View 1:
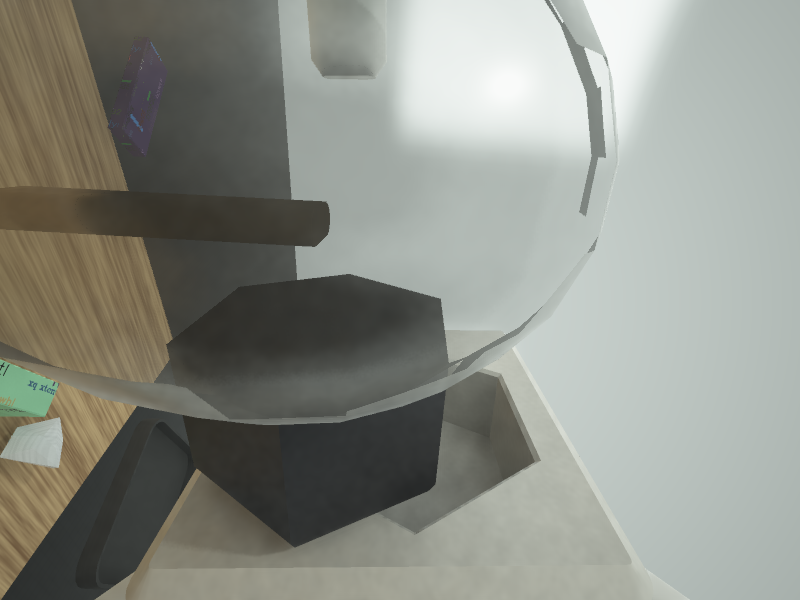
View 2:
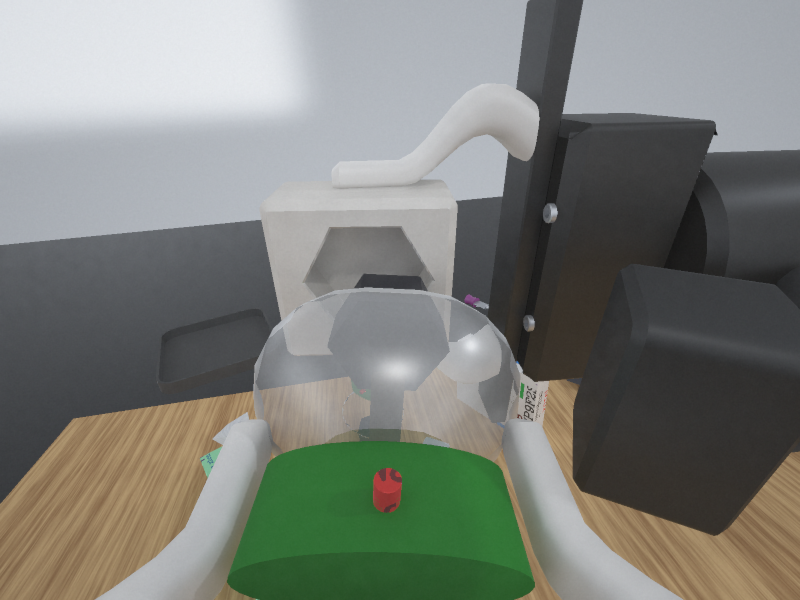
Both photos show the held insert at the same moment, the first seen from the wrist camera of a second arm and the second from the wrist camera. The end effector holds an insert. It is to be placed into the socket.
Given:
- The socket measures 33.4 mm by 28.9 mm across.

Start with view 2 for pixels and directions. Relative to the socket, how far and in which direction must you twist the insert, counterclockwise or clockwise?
Twist it 4° counterclockwise.

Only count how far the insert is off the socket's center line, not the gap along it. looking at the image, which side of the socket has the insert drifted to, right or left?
right

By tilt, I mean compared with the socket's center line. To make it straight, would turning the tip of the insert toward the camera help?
Yes

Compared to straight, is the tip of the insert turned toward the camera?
No

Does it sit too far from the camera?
Yes.

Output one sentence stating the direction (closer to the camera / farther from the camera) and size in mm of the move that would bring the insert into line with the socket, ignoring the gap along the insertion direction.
Move it 9.2 mm closer to the camera.
